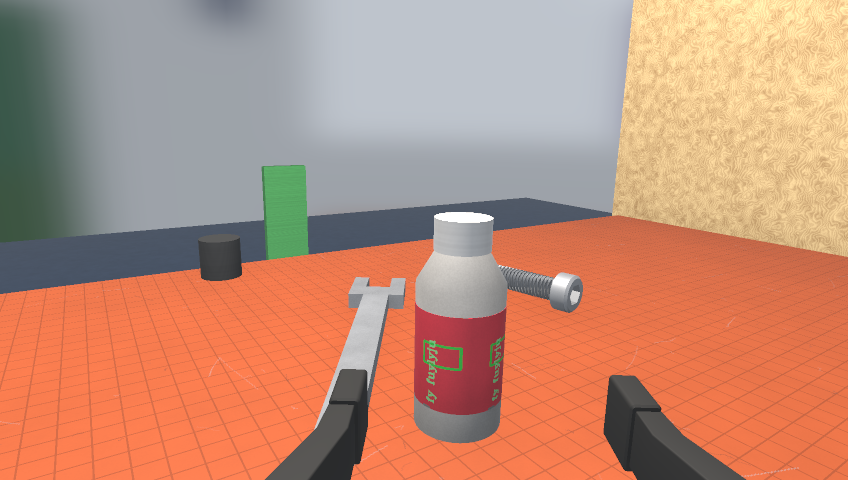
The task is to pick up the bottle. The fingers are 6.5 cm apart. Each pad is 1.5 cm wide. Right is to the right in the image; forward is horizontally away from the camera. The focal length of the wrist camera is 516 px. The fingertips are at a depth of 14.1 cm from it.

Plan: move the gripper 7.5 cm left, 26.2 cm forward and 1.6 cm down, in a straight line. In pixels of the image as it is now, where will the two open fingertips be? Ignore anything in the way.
(307, 239) and (391, 241)

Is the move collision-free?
No.

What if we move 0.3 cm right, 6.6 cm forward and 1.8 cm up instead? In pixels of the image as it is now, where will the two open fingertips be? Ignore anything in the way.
(394, 269) and (560, 273)

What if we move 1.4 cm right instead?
(417, 400) and (655, 405)

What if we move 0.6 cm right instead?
(390, 399) and (627, 405)
